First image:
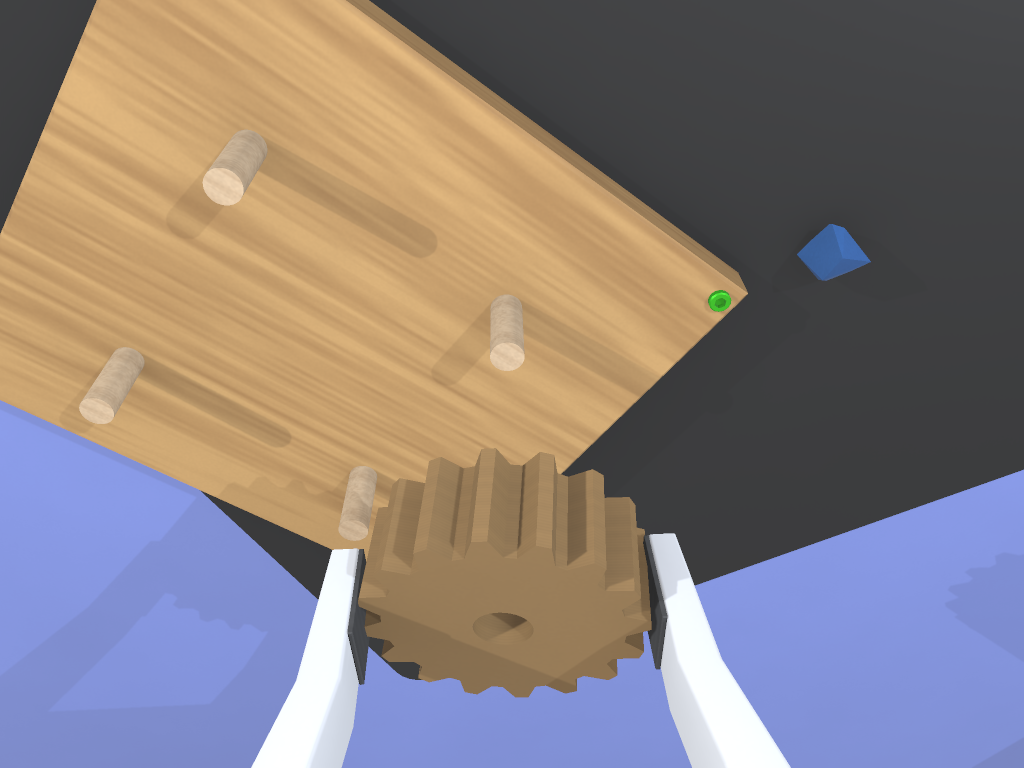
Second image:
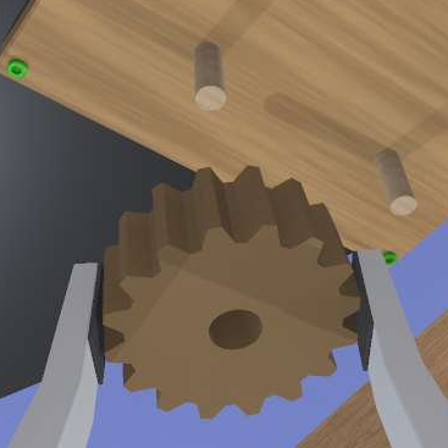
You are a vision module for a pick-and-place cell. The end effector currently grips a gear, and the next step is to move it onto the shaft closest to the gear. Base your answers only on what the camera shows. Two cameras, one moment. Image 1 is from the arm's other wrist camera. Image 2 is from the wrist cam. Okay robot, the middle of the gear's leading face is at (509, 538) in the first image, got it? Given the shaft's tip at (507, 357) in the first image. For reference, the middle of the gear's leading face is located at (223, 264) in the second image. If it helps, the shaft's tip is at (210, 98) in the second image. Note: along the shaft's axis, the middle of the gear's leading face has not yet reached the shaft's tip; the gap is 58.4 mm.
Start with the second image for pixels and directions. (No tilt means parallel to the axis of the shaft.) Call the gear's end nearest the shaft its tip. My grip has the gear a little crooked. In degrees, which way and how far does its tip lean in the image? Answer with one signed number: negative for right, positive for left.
4°

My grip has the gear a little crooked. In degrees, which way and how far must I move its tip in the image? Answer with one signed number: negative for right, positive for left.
-4°

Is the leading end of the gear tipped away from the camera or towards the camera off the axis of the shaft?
away

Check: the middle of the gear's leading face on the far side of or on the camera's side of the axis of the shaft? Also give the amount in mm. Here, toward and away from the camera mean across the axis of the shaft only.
far side, 0.3 mm

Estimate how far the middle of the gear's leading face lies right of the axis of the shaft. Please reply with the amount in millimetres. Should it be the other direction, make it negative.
0.2

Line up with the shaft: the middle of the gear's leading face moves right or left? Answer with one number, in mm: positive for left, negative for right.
0.2

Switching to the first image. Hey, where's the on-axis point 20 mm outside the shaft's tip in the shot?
(508, 408)

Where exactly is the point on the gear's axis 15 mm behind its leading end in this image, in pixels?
(504, 611)

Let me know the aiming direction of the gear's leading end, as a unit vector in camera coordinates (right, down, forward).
[0.06, -0.69, 0.72]

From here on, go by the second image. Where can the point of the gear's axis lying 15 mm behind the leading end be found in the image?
(233, 316)

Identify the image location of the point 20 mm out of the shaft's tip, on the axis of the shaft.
(213, 145)

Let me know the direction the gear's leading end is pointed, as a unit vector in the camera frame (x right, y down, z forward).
[-0.14, -0.49, 0.86]

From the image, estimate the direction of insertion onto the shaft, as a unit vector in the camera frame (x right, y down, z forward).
[-0.07, -0.60, 0.80]

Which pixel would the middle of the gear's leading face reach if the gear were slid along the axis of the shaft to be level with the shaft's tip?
(211, 99)

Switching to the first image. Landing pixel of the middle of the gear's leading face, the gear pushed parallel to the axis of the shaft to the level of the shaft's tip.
(506, 356)

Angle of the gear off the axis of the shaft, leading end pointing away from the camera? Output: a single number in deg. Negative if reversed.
-7
